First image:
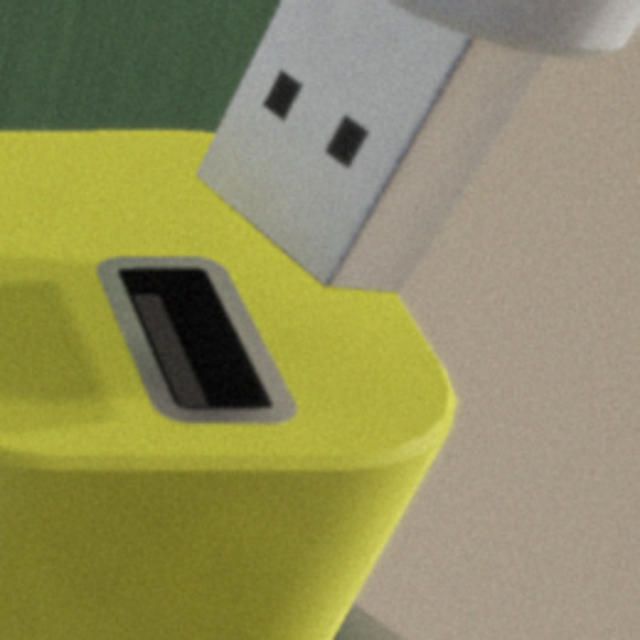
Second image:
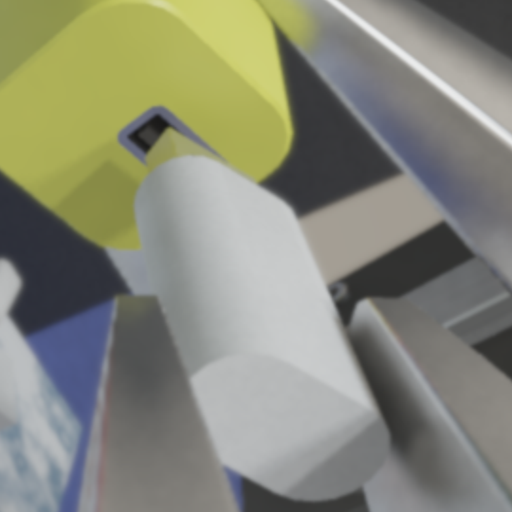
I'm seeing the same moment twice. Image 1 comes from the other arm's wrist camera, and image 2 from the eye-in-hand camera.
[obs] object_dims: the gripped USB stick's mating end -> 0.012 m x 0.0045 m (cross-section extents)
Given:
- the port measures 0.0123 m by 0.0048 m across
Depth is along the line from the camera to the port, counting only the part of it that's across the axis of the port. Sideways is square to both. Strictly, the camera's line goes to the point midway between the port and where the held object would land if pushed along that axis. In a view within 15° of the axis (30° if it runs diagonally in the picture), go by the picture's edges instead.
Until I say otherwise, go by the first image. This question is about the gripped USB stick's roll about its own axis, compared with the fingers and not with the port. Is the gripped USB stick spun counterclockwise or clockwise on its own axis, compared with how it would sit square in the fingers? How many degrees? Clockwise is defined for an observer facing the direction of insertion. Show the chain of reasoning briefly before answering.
Across its tip, its midline runs from (253, 230) to (330, 237)
Square in the fingers, that would run from (270, 241) to (312, 226)
So it's rolled about 30° clockwise
Answer: 30° clockwise
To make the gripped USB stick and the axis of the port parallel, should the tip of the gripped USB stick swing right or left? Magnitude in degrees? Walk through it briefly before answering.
Tip at (292, 233)
10 mm back along its center line: (404, 30)
If it were straight, that would be at (373, 38)
The difference has a component of 27.3 px right
At about 24.37 px/mm, that's 27.3 / 24.37 = 1.1 mm
Its tail end leans asin(1.1 / 10) = 6° that way, so its tip points left
Answer: 6° right
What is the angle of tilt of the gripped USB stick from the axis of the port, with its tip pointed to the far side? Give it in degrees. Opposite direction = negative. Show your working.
If it were straight, the gripped USB stick would be seen about 61° from end-on
It's seen about 73° from end-on
Its tail end leans 73 - 61 = 12° to the far side, so its tip points to the near side
Answer: -12
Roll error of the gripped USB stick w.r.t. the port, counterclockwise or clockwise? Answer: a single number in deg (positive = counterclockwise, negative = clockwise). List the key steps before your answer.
Across its tip, its midline runs from (253, 230) to (330, 237)
Matched to the port, that would run from (249, 226) to (334, 241)
So it's rolled about 12° counterclockwise
Answer: 12
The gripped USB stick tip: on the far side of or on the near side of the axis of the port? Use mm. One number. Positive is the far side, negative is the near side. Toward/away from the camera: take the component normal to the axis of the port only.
1.8
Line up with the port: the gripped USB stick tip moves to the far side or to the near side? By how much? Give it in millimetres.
1.8 mm to the near side
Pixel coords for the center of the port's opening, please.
(191, 335)
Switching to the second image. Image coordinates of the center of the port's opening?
(176, 154)
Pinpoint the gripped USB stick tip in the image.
(199, 168)
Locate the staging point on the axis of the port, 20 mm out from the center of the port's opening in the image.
(185, 270)
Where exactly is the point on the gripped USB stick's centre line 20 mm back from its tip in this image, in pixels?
(226, 254)
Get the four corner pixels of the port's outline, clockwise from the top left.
(124, 136), (157, 111), (226, 172), (193, 195)
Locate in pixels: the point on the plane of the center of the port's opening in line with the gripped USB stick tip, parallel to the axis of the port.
(196, 137)
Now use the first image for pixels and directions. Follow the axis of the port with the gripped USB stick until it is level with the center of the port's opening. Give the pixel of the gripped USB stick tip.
(251, 330)
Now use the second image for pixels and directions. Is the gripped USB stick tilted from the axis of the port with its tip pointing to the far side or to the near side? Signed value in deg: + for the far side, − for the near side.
12
